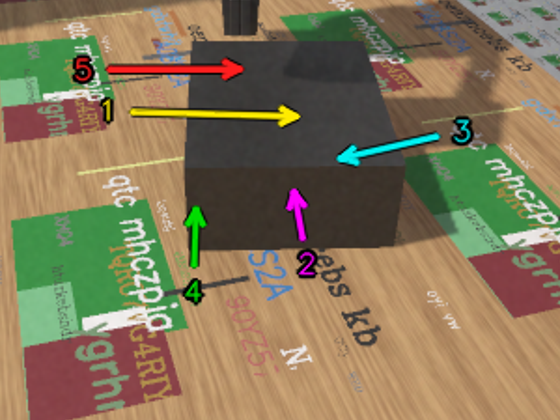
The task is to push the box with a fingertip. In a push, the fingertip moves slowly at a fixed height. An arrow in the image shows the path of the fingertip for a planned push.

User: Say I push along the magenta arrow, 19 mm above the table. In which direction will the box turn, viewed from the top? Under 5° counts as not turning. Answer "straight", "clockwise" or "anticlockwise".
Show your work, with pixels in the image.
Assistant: The push goes from [302, 238] to [294, 192].
In the image, it goes mostly up.
The center of mass is at [284, 135].
The push's line passes through the center of mass.
Pushing up, through the center of mass, slides it with almost no turn.
Answer: straight
